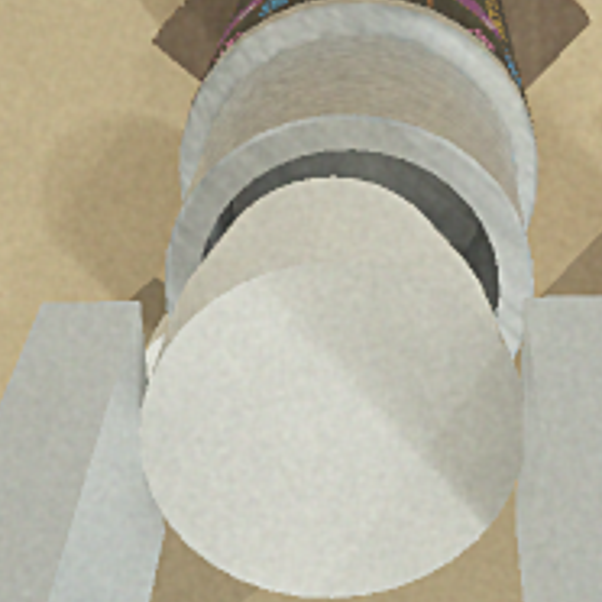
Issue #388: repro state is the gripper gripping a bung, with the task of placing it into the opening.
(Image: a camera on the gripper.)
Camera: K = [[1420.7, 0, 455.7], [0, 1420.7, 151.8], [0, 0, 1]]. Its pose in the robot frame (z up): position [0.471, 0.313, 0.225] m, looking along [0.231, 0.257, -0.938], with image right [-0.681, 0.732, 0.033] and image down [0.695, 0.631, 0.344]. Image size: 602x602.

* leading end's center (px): (331, 288)
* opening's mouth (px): (349, 290)
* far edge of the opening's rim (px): (336, 420)
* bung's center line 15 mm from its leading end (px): (333, 365)
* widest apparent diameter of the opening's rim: 300 px
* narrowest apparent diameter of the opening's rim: 270 px
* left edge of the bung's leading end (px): (210, 280)
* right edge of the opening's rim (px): (498, 304)
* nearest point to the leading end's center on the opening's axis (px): (349, 298)
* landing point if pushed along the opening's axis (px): (332, 280)
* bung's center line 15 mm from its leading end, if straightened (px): (322, 365)

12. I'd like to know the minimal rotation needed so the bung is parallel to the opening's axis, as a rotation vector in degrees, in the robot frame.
[3, 2, 0]

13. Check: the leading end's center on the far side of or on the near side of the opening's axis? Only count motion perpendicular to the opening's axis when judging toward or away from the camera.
near side

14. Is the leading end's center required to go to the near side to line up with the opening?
no

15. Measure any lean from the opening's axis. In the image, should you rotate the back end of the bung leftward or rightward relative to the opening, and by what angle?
Leftward, 4°

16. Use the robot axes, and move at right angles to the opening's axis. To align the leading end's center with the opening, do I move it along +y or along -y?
+y

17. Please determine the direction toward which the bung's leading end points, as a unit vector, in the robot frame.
[0.04, -0.05, -1.00]
